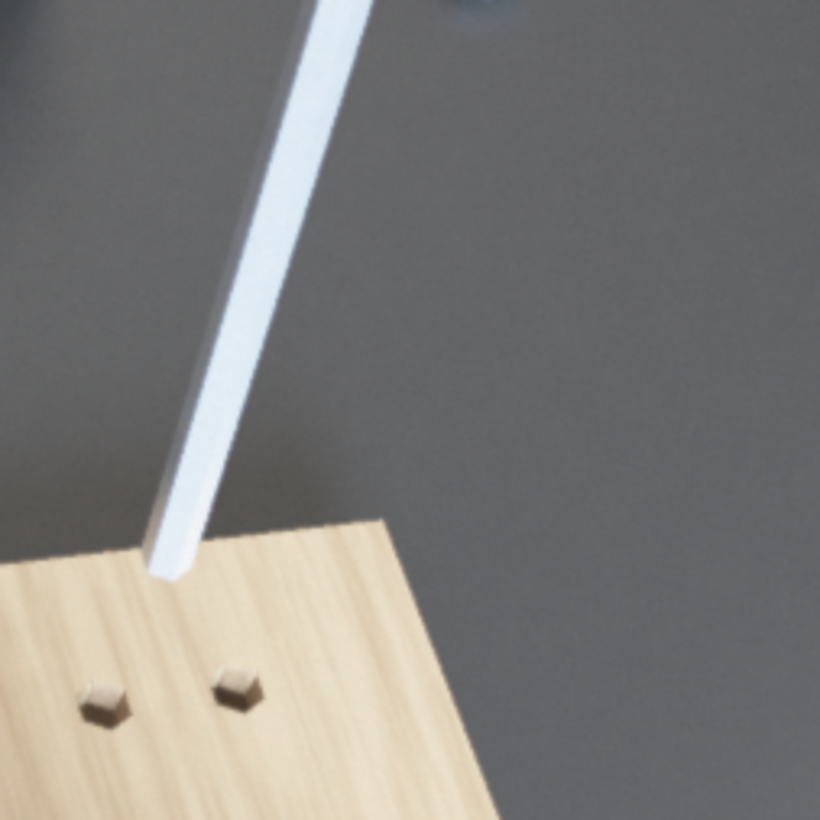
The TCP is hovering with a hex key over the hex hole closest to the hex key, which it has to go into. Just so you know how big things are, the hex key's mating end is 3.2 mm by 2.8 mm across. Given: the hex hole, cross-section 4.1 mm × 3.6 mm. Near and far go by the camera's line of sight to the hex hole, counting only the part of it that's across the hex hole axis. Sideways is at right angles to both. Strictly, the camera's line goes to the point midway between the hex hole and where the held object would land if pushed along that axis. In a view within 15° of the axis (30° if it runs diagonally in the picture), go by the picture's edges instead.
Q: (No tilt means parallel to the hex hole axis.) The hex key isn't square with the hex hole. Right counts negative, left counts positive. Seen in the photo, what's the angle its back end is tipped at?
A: 4°
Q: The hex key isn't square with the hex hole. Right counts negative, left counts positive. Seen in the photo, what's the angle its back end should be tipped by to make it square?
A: -4°
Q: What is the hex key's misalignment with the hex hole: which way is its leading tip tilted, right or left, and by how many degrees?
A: Right, 4 degrees
